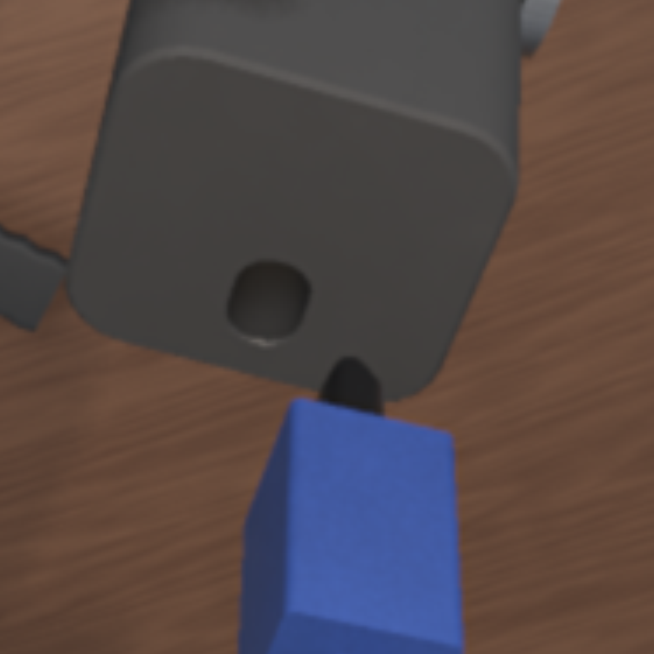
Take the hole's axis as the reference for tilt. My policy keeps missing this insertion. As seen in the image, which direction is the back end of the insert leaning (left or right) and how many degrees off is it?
Right, 3.3 degrees

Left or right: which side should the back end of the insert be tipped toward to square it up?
Left

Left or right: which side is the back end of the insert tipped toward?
Right

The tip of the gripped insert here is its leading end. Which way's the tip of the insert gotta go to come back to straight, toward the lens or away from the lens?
Toward

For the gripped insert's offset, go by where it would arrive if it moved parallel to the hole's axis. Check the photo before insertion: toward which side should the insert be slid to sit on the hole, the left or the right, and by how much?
The left, 7.7 mm

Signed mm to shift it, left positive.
7.7 mm

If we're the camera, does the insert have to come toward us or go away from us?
toward us
